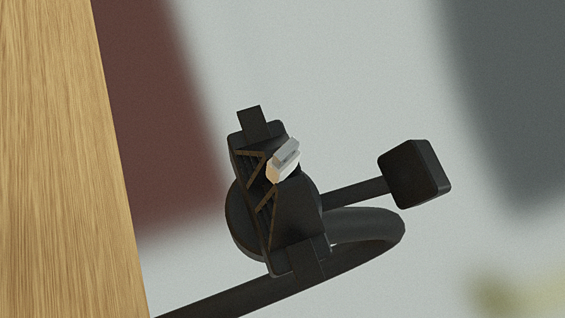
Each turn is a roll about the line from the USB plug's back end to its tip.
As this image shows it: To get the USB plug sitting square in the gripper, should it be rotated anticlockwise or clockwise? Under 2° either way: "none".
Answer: clockwise
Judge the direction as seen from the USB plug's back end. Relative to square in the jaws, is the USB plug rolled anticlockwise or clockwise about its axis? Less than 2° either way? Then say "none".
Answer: clockwise
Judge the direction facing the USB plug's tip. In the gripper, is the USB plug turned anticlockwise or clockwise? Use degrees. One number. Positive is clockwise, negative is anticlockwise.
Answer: -26
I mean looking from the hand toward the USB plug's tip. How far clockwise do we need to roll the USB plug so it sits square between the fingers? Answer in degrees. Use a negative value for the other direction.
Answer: -26
